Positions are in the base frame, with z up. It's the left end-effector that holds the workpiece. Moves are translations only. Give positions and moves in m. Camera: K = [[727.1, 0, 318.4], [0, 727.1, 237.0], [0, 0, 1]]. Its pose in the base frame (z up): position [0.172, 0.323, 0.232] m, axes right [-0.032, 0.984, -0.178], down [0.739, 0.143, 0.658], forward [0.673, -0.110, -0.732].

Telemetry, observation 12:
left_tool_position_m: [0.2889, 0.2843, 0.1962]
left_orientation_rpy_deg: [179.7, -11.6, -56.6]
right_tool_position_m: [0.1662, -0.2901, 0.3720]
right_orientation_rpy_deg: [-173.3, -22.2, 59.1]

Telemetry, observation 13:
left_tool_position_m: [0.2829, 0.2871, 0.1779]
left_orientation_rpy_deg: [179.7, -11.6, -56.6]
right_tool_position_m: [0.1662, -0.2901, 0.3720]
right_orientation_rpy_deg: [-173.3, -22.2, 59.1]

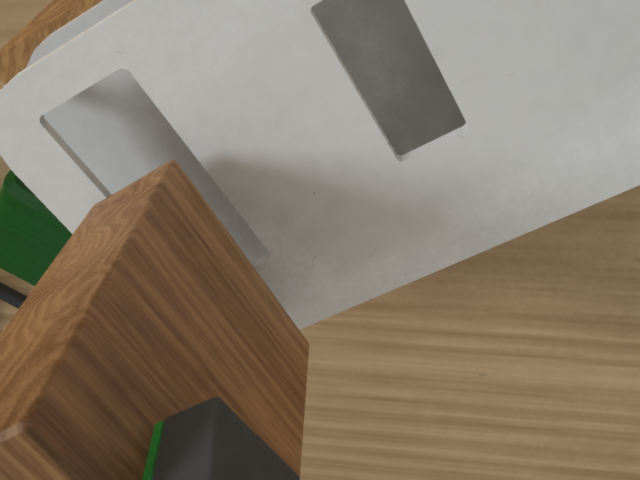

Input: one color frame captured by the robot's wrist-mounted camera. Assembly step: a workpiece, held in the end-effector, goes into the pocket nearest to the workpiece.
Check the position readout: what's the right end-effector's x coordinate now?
0.1662 m

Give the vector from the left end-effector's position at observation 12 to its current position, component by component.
[-0.0060, 0.0028, -0.0183]
